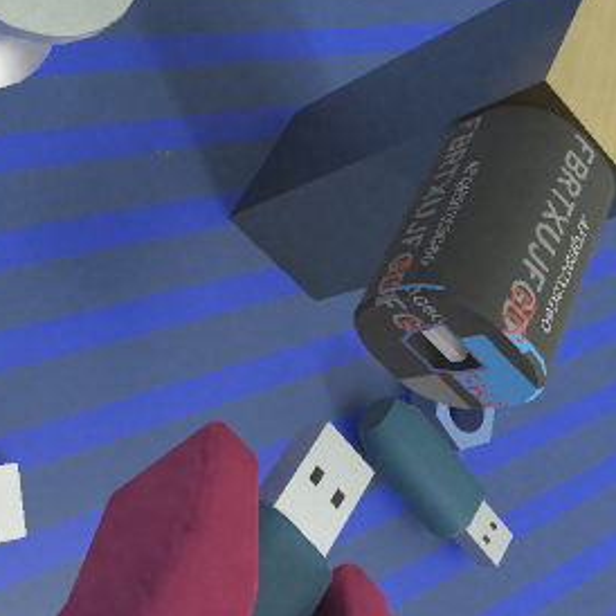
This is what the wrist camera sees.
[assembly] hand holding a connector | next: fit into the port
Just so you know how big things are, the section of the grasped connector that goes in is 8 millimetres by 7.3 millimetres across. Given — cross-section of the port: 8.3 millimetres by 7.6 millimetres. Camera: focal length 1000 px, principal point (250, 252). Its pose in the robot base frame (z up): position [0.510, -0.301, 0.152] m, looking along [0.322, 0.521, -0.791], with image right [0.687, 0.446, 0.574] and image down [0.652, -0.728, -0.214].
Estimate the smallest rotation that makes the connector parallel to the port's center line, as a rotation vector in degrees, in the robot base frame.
[0, 0, 7]
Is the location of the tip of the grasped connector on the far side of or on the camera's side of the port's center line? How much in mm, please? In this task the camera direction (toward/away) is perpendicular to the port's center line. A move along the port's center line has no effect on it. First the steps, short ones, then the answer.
Tip at (331, 447), port at (440, 350)
Gap along the axis ≈ 23.0 mm
Pushed straight in, it lands at (408, 290)
Its miss has a component of 41.1 px towards the camera
Scale that way ≈ 4.34 px/mm
Offset = 41.1 / 4.34 = 9.5 mm
Answer: camera's side, 9.5 mm
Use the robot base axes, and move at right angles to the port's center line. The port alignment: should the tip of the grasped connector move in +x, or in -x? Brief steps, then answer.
Move right ≈ 6.7 mm, along [0.82, 0.00, 0.57]
Move away from the camera ≈ 9.5 mm, along [0.57, 0.00, -0.82]
x: 6.7 × 0.82 + 9.5 × 0.57 = 10.9 mm
Answer: +x
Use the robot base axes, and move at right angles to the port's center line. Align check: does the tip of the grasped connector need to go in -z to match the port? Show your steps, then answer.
Move right ≈ 6.7 mm, along [0.82, 0.00, 0.57]
Move away from the camera ≈ 9.5 mm, along [0.57, 0.00, -0.82]
z: 6.7 × 0.57 + 9.5 × -0.82 = -4.0 mm
Answer: yes
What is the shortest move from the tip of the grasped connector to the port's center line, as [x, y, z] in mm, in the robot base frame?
[10.9, 0.0, -4.0]
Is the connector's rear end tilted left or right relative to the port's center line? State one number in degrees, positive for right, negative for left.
-5
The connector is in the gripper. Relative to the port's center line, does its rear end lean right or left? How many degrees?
left, 5°
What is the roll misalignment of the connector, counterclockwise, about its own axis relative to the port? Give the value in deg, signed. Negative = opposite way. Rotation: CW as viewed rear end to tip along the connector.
1
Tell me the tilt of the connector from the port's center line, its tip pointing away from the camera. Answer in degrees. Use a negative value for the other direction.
4
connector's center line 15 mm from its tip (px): (260, 560)
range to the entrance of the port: 13.1 cm
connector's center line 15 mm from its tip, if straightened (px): (271, 570)
